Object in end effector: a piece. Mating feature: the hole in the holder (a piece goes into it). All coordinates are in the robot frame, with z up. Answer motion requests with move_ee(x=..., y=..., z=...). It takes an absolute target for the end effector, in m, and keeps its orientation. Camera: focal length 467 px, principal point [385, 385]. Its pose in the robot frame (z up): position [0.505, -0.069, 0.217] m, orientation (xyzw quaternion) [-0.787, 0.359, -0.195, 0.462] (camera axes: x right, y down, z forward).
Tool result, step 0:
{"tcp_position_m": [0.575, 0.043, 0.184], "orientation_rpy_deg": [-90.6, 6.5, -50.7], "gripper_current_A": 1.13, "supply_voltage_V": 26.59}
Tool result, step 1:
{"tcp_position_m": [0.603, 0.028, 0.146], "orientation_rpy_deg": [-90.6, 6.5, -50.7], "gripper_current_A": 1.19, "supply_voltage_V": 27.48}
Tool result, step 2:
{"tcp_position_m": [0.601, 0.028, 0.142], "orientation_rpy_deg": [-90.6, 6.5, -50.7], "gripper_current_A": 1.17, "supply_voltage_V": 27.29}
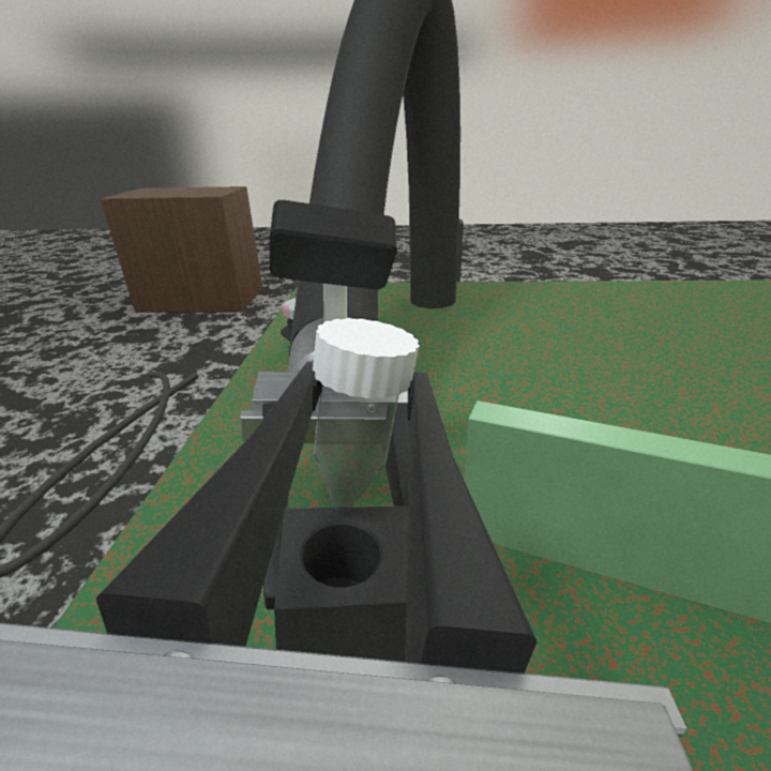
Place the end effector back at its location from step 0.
move_ee(x=0.575, y=0.043, z=0.184)

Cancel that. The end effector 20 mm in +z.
move_ee(x=0.601, y=0.028, z=0.162)

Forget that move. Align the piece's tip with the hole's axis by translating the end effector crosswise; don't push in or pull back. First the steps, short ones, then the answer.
Now at [0.601, 0.028, 0.142]
Move by [-0.013, -0.013, 0.000]
x: 0.601 - 0.013 = 0.588
y: 0.028 - 0.013 = 0.015
z: 0.142 + 0.000 = 0.142
Answer: move_ee(x=0.588, y=0.015, z=0.142)

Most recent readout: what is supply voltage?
27.29 V
